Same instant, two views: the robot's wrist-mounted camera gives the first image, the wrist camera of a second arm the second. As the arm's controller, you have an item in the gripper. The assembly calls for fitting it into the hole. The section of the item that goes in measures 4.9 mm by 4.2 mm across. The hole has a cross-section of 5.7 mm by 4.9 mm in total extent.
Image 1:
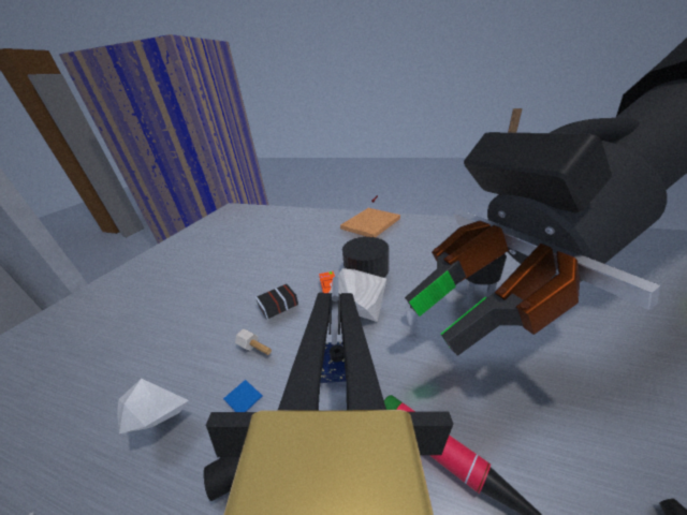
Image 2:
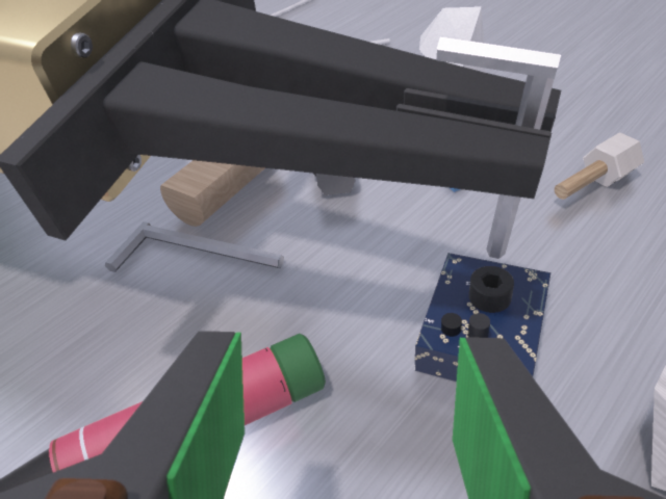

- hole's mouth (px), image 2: (492, 279)
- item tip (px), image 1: (334, 342)
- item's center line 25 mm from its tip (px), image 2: (513, 184)
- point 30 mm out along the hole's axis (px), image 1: (332, 323)

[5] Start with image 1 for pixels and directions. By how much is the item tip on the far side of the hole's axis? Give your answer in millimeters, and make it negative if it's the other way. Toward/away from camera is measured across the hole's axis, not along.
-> 0

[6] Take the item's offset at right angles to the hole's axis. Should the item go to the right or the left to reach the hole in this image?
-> The right
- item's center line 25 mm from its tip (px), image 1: (334, 317)
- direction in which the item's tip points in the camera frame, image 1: [-0.04, 0.88, 0.48]

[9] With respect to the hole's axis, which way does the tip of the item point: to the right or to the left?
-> left

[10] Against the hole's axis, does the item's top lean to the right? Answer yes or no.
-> yes
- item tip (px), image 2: (495, 252)
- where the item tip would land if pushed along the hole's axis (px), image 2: (491, 277)
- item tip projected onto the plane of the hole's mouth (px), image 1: (335, 350)
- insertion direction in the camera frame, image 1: [0.07, 0.83, 0.55]
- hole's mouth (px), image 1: (336, 350)

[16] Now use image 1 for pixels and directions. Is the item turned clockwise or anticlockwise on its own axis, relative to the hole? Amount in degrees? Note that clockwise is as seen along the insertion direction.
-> 0°

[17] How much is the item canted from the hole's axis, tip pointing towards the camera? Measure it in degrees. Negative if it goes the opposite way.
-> 4

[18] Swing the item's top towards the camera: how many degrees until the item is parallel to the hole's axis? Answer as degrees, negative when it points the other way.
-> 4
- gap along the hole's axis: 9 mm
